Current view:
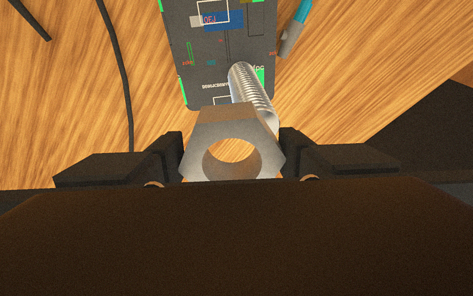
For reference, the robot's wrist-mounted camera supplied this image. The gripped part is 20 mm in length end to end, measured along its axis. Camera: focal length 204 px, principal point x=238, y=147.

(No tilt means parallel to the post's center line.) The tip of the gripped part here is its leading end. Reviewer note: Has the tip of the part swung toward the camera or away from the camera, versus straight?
The tip has swung 10° away from the camera.
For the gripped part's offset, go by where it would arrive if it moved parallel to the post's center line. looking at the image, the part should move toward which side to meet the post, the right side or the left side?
the right side
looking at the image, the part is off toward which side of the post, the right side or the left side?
the left side
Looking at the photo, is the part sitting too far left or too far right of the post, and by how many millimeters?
Too far left, 15.7 mm
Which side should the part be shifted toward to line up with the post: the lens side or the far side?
the far side
